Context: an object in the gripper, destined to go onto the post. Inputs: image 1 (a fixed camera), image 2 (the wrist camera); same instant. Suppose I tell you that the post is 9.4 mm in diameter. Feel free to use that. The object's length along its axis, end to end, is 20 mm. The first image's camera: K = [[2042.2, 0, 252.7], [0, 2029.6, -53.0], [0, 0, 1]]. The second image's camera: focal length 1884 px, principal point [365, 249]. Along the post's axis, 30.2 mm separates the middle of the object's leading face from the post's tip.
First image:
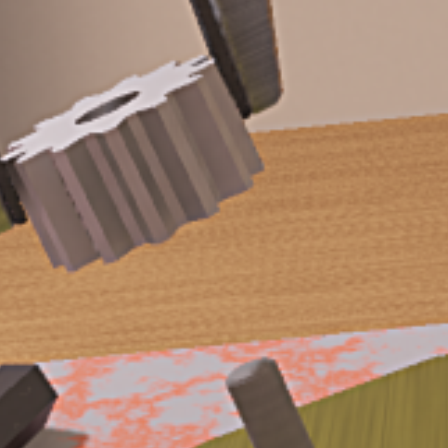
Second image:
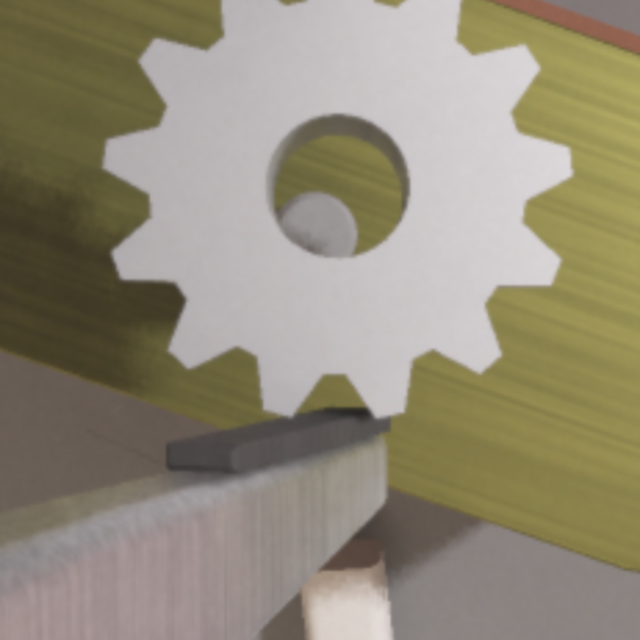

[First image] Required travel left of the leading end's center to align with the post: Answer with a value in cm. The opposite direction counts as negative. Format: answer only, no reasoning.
-0.3
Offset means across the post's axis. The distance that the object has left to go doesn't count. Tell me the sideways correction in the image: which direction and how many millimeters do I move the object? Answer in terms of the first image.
Right, 3 mm
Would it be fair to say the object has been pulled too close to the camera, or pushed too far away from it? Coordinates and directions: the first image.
pushed
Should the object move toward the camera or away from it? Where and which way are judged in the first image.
toward
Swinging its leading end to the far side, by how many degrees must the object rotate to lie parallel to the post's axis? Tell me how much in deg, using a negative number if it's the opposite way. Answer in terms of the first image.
-1
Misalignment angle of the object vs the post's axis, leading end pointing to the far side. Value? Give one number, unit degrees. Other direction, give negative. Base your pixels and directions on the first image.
1
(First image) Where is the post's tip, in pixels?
[248, 368]
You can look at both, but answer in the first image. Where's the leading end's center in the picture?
[158, 214]
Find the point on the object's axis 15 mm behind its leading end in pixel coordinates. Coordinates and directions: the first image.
[120, 134]
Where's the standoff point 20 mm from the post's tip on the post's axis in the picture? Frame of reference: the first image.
[201, 262]
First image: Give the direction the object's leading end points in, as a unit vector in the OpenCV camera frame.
[0.42, 0.90, 0.12]
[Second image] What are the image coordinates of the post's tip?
[314, 234]
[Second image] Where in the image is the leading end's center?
[337, 199]
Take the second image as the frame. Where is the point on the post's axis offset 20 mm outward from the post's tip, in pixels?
[315, 233]
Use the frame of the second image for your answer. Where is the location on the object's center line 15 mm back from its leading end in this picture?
[337, 189]
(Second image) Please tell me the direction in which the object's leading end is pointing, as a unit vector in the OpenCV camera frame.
[-0.01, 0.03, 1.00]
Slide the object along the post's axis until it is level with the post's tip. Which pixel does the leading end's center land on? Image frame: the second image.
[333, 206]
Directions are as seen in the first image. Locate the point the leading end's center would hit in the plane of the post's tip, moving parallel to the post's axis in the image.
[229, 374]
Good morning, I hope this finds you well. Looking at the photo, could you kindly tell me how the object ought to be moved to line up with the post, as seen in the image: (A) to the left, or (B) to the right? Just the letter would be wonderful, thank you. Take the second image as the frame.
A
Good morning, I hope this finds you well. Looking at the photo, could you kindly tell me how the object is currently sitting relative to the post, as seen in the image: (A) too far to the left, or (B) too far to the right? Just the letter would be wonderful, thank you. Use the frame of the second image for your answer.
B
